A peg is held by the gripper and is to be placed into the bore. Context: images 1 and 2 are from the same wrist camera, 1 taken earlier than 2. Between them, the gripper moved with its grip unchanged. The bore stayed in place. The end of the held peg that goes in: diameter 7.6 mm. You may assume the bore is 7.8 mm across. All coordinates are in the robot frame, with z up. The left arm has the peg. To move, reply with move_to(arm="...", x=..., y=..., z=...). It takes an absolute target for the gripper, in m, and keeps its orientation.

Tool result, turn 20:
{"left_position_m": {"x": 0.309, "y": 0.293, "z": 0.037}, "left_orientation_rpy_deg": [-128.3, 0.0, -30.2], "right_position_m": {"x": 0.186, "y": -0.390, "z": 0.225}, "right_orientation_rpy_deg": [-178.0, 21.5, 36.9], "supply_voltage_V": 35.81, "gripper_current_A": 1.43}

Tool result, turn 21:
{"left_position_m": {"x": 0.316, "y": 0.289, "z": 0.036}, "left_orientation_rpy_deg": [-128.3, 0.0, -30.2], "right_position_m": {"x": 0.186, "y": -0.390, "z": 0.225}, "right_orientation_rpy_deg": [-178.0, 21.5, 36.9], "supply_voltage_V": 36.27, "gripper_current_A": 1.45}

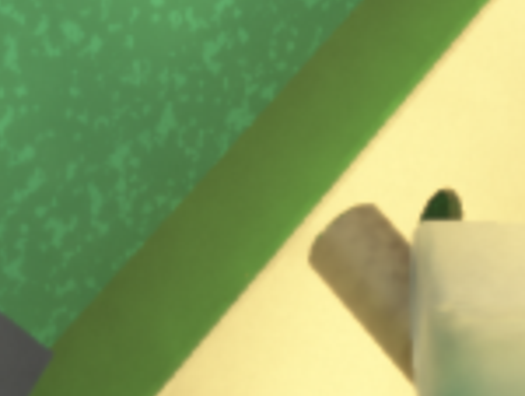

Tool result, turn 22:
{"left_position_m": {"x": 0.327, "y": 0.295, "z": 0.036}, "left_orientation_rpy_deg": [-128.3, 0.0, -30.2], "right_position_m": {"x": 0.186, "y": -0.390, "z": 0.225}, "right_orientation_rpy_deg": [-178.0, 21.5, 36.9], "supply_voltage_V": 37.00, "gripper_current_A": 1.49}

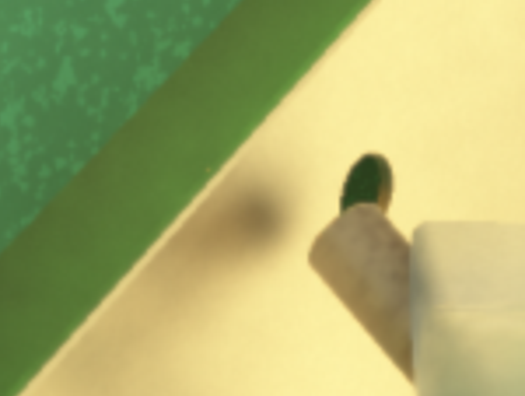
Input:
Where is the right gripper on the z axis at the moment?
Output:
0.225
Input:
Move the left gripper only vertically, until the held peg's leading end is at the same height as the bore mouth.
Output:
move_to(arm="left", x=0.327, y=0.295, z=0.032)
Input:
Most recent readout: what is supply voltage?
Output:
37.00 V
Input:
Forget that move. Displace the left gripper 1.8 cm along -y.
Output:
move_to(arm="left", x=0.327, y=0.277, z=0.036)
